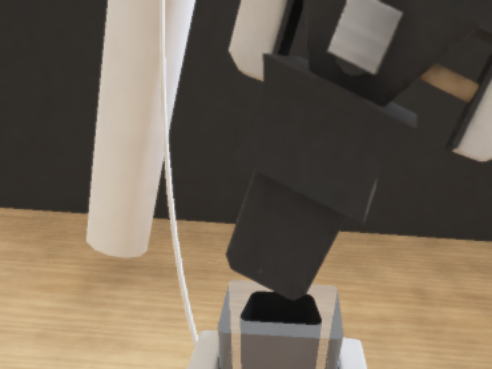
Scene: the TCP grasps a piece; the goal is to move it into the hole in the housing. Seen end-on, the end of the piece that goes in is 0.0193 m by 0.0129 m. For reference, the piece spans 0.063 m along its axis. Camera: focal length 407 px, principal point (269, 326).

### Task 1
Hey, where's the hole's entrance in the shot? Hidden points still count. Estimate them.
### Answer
(281, 306)
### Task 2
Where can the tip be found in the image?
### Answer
(268, 274)
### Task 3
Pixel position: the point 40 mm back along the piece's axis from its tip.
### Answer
(351, 84)
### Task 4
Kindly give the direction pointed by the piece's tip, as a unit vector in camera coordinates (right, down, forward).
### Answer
[-0.35, 0.73, 0.59]
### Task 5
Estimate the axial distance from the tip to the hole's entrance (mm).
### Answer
12.1 mm
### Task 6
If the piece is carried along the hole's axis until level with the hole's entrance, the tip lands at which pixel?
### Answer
(266, 317)
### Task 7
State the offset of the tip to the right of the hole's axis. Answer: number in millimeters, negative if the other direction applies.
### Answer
-3.6
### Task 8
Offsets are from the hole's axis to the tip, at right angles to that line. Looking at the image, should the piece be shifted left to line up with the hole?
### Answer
No
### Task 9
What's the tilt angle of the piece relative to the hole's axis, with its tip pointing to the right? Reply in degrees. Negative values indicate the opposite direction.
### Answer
-19
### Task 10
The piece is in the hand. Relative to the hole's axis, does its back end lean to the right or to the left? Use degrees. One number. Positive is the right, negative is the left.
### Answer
+19
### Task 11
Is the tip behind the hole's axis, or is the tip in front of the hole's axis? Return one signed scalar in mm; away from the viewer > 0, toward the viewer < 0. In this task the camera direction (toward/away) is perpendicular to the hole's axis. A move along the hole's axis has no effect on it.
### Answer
-4.7
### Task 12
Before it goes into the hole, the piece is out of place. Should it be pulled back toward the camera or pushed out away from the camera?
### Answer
Pushed out
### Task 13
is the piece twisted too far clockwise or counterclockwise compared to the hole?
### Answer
clockwise
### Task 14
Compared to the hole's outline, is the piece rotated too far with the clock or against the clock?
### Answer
with
